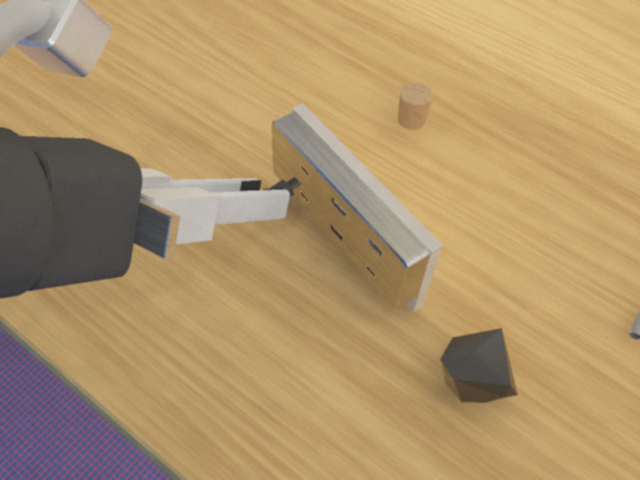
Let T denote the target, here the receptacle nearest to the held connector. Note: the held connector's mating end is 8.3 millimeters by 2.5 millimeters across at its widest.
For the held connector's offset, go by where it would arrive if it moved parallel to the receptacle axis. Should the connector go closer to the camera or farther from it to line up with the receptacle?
Farther
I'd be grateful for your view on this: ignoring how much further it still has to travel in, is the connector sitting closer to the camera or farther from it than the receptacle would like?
closer
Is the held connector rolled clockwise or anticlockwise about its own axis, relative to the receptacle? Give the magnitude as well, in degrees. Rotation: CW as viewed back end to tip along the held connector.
Can't tell exactly from this view: somewhere between 12 degrees clockwise and 23 degrees anticlockwise. A closer look or another angle would help.
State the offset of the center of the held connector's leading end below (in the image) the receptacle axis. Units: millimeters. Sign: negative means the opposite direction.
3.3
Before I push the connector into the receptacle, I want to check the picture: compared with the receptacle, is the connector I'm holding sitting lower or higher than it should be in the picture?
lower
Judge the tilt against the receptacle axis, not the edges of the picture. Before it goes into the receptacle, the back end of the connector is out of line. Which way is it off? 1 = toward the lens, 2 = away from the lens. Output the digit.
2
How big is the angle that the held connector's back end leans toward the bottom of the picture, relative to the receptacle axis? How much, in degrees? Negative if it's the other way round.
6
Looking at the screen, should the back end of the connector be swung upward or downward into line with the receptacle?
upward
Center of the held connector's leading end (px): (297, 180)
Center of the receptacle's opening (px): (304, 170)
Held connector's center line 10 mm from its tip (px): (284, 189)
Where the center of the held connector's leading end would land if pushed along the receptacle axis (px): (308, 174)
